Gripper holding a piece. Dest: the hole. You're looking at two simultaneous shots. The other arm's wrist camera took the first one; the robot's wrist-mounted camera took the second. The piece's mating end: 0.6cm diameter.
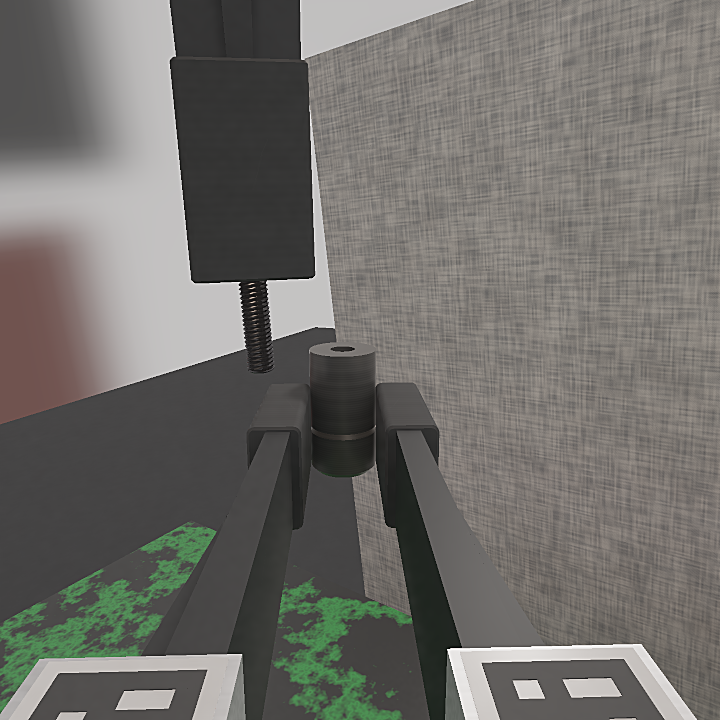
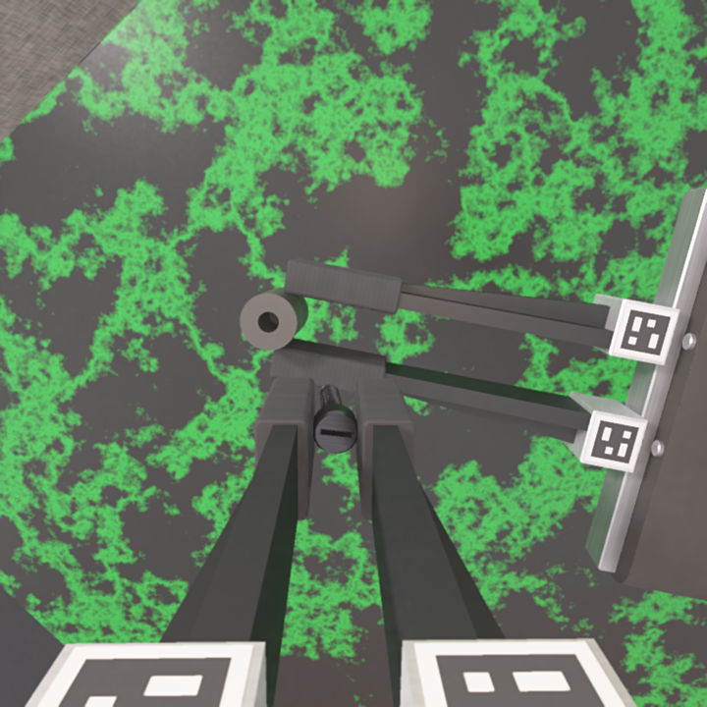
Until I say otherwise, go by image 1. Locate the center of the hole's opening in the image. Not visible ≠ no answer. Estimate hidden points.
(342, 349)
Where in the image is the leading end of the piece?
(261, 368)
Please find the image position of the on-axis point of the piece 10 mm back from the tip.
(256, 325)
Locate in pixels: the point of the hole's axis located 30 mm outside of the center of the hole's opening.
(341, 228)
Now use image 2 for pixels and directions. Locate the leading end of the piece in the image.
(329, 393)
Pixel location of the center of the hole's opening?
(268, 322)
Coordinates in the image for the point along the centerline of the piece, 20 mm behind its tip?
(333, 415)
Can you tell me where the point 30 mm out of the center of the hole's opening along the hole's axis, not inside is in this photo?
(246, 337)
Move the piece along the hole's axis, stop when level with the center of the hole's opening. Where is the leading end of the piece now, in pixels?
(329, 392)
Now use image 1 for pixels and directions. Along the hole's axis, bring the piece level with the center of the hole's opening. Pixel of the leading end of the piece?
(261, 371)
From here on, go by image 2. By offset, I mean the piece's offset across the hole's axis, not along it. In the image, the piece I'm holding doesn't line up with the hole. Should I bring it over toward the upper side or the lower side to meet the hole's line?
upper
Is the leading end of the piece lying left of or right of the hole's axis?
Right
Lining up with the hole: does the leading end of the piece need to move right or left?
Left
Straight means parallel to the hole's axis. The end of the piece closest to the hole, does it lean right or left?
It leans left.
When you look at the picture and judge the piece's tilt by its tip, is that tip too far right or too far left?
The tip is too far left.
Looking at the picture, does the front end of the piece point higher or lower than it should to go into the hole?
higher
